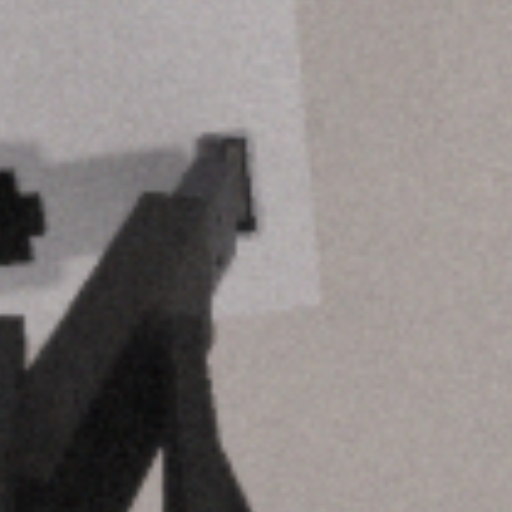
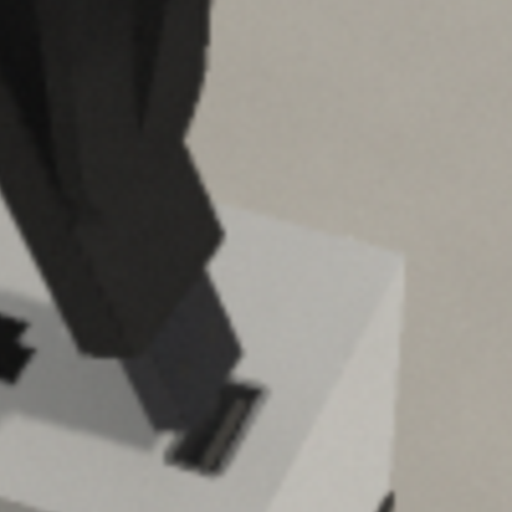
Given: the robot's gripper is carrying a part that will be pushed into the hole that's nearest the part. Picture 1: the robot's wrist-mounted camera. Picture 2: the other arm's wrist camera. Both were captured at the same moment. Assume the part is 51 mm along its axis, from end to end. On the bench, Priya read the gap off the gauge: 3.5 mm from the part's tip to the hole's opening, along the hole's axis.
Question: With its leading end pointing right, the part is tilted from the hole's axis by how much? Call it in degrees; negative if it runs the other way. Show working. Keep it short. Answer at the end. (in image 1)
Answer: Leading end at (215, 206)
30 mm back along its center line: (117, 379)
If it were straight, that would be at (238, 373)
The difference has a component of 122.3 px left
At about 10.93 px/mm, that's 122.3 / 10.93 = 11.2 mm
Its tail end leans asin(11.2 / 30) = 22° that way, so its leading end points right
So: 22
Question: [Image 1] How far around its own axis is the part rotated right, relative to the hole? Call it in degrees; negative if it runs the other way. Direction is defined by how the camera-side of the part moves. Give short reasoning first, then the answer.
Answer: Across its leading end, its midline runs from (196, 203) to (235, 209)
Matched to the hole, that would run from (196, 204) to (235, 207)
So it's rolled about 5° right
So: 5
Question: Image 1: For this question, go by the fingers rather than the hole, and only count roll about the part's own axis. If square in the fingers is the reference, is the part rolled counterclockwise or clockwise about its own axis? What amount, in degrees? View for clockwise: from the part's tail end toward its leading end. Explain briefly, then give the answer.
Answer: Across its leading end, its midline runs from (196, 203) to (235, 209)
Square in the fingers, that would run from (196, 201) to (235, 210)
So it's rolled about 5° counterclockwise
So: Counterclockwise, 5°
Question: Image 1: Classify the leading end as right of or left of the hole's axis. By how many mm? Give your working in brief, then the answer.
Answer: Leading end at (215, 206), hole at (229, 187)
Gap along the axis ≈ 3.5 mm
Pushed straight in, it lands at (213, 190)
Its miss has a component of 16.2 px left
Scale that way ≈ 9.09 px/mm
Offset = 16.2 / 9.09 = 1.8 mm
So: Left, 1.8 mm
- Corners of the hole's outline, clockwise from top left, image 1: (201, 141), (245, 135), (256, 231), (214, 237)
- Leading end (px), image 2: (200, 393)
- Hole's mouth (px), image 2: (217, 424)
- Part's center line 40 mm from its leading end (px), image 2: (39, 49)
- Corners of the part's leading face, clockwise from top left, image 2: (209, 352), (246, 354), (190, 436), (153, 433)
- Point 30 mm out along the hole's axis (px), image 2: (217, 186)
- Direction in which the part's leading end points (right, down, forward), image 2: [0.34, 0.66, 0.67]
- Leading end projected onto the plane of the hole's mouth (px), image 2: (200, 419)
